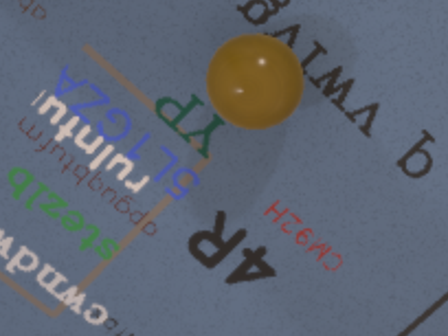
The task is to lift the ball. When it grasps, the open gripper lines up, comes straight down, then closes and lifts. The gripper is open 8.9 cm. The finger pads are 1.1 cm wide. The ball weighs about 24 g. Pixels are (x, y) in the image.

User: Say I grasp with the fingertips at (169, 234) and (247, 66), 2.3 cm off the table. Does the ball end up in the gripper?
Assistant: No
